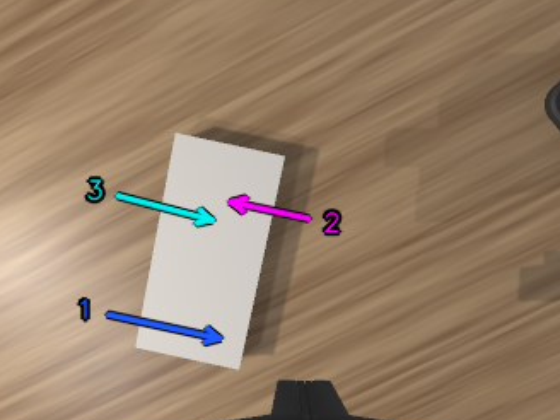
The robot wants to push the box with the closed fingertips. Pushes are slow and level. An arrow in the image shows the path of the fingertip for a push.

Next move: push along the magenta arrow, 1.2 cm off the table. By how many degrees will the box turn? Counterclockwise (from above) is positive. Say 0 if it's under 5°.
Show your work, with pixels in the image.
The push goes from (308, 218) to (231, 202).
In the image, it goes mostly left.
The center of mass is at (210, 252).
The push's line passes above the center of mass.
Pushing left, above the center of mass, turns it counterclockwise.
Answer: 25
